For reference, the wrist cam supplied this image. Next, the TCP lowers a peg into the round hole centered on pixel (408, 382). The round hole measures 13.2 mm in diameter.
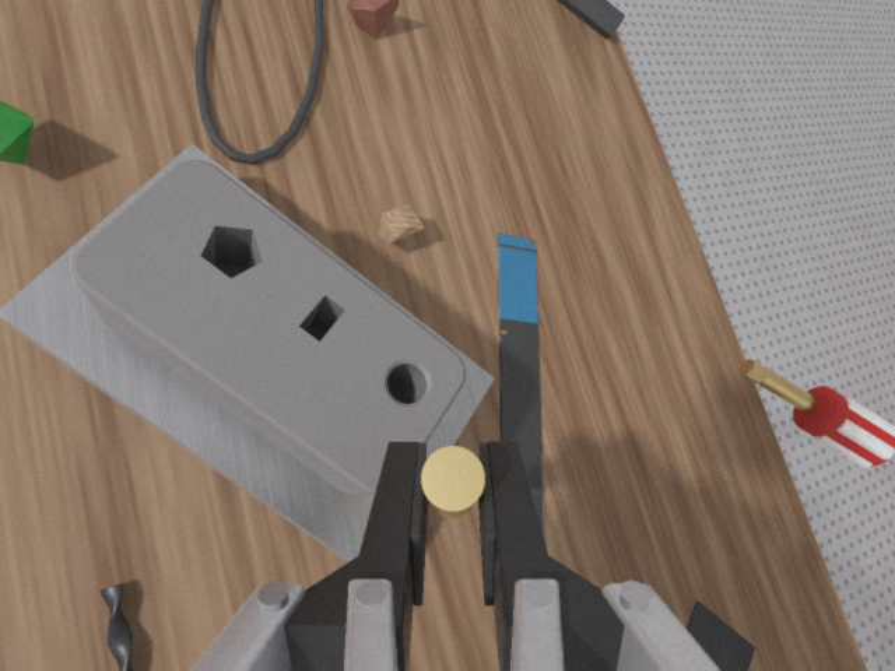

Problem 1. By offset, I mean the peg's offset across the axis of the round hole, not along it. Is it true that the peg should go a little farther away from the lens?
No
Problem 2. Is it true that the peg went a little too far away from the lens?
Yes
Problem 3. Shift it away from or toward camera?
Toward
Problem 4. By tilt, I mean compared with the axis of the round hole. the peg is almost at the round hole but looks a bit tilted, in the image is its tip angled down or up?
its tip is angled down.
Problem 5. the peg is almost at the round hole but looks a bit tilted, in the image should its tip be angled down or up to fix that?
its tip should be angled up.
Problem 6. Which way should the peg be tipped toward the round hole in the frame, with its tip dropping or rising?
rising
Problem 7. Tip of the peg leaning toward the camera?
No
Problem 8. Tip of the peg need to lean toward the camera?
Yes
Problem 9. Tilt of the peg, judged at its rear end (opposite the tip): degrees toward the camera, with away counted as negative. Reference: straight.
19°
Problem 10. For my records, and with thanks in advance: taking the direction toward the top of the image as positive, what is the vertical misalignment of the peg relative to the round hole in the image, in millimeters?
-38 mm
